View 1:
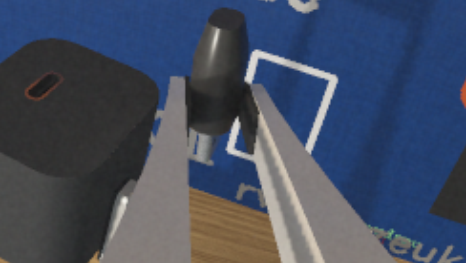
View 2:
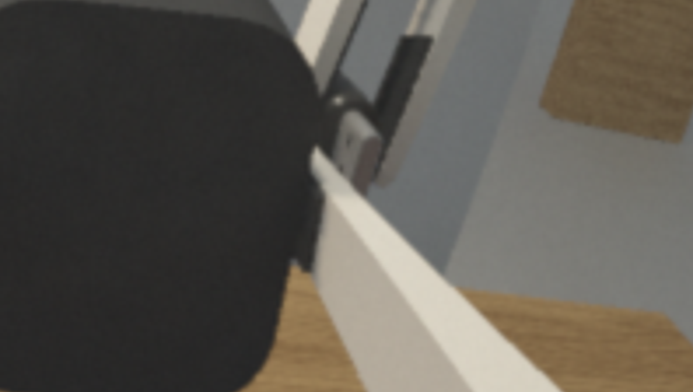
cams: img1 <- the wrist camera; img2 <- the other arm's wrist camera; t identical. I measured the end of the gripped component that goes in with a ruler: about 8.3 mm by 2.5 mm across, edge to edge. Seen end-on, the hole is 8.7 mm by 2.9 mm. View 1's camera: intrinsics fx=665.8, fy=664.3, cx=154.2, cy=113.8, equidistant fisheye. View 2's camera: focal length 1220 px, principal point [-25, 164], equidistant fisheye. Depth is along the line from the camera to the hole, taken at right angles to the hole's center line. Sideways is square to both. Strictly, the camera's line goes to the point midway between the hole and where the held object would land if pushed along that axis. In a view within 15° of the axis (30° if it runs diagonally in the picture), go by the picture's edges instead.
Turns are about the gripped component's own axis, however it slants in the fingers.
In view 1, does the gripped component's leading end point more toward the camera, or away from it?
Away

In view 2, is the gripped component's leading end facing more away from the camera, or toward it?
Toward

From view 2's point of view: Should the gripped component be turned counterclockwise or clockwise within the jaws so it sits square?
Clockwise

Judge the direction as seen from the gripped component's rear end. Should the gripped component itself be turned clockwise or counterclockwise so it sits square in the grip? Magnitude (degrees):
18° counterclockwise
